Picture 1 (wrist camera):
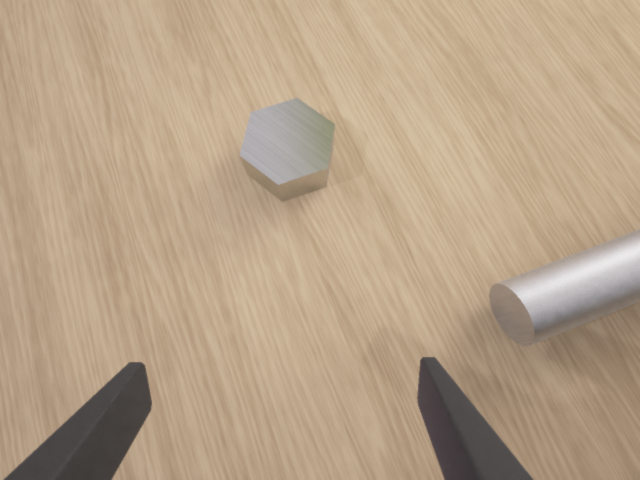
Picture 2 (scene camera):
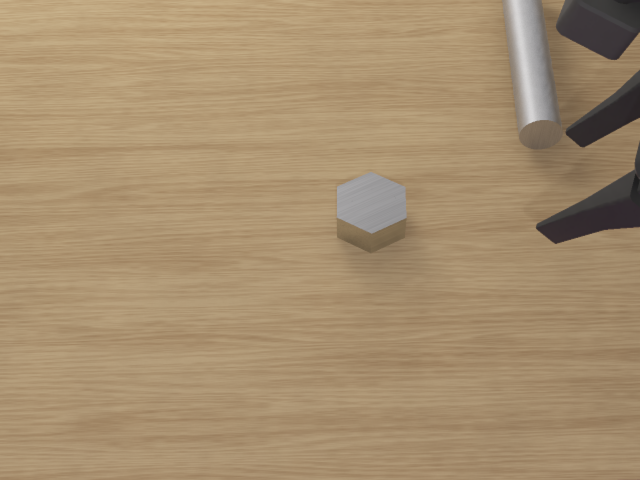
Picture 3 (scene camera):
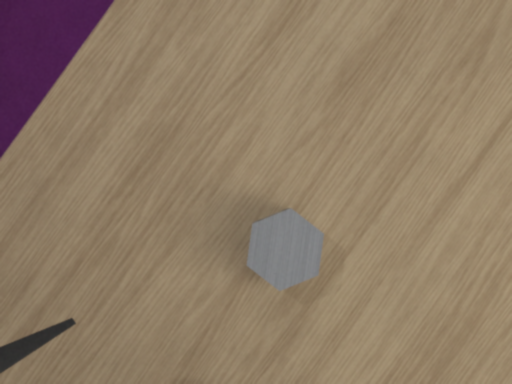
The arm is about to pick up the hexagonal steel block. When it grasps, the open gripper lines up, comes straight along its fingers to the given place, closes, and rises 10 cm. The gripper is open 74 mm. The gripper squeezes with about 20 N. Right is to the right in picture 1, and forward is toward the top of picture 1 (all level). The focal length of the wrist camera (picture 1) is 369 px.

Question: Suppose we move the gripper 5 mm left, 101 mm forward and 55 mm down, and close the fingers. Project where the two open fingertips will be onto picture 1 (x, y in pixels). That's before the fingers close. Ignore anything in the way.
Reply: [214, 157] and [363, 155]

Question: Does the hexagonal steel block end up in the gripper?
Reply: No.
